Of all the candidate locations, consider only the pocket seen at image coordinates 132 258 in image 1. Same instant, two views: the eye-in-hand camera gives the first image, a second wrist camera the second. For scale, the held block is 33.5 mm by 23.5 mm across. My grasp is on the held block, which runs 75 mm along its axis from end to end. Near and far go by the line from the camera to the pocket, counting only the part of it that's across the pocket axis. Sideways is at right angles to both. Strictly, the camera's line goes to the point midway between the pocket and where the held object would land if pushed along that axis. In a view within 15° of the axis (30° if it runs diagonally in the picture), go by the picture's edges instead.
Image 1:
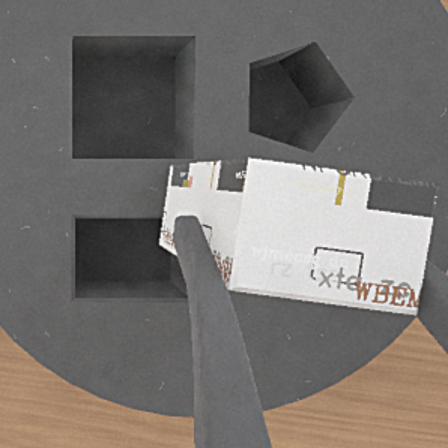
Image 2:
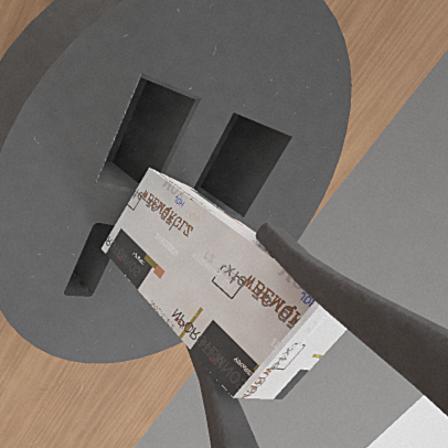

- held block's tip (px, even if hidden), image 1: (220, 212)
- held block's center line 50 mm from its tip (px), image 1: (283, 226)
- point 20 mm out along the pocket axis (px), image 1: (141, 268)
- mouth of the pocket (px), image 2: (147, 141)
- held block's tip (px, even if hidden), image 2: (145, 217)
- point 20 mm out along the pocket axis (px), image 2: (183, 165)
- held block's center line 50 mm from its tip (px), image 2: (235, 297)
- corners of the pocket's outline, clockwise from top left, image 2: (142, 77), (197, 100), (152, 194), (98, 182)
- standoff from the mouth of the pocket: 0.2 mm
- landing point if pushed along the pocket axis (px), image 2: (145, 216)
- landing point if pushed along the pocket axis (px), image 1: (220, 212)
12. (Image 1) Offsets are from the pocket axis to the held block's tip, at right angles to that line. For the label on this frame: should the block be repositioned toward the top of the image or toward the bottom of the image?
Bottom
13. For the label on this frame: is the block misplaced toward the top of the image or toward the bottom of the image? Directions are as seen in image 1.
Top
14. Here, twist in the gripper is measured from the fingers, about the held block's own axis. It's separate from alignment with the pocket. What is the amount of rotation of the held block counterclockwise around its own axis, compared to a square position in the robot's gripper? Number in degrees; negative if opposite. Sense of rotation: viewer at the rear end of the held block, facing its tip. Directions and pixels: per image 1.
-8
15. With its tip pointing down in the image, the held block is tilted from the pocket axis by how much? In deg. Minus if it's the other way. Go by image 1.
0
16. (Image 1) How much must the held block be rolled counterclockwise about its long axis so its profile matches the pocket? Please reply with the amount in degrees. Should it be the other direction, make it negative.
+8
